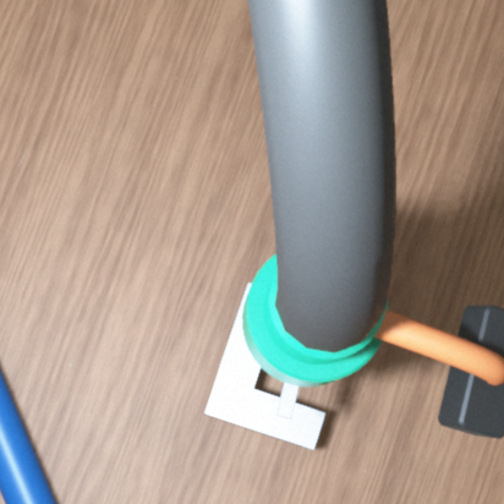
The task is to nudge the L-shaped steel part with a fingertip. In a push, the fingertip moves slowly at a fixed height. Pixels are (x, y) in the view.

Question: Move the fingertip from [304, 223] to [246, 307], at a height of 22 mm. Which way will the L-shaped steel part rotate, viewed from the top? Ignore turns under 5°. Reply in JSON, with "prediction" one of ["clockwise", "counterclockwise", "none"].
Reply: {"prediction": "counterclockwise"}

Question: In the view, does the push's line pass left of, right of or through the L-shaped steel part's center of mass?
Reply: Left of it

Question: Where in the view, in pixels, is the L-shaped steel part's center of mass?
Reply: [257, 378]
